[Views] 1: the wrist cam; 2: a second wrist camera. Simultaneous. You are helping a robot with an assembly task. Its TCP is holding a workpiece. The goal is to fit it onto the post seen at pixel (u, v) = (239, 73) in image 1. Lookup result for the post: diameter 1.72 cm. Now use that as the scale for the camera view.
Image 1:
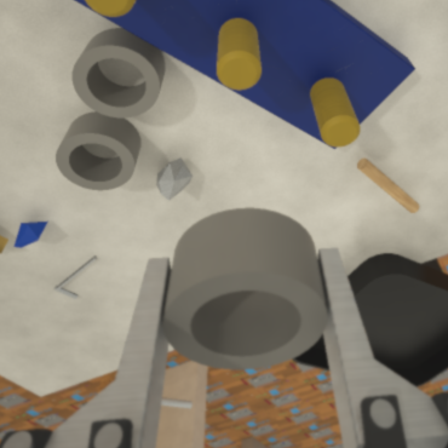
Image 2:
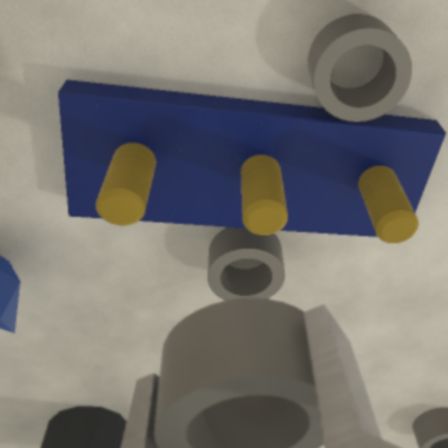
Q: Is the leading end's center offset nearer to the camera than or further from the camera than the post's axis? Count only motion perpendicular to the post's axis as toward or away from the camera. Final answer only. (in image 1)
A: further
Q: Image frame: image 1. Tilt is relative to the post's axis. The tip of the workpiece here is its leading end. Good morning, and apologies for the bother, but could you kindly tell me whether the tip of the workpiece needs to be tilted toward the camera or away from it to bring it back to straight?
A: Toward
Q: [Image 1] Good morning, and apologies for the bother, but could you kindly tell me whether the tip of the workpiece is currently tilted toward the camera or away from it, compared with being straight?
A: Away
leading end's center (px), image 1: (245, 258)
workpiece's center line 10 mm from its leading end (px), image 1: (246, 291)
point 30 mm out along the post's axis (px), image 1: (240, 119)
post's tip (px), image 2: (265, 221)
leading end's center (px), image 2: (243, 350)
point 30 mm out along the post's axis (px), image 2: (271, 280)
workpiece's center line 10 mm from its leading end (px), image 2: (246, 390)
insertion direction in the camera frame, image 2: [-0.09, -0.54, 0.84]
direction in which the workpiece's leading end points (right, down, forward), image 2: [-0.12, -0.56, 0.82]
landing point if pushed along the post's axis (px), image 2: (239, 186)
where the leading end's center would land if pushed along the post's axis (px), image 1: (241, 114)
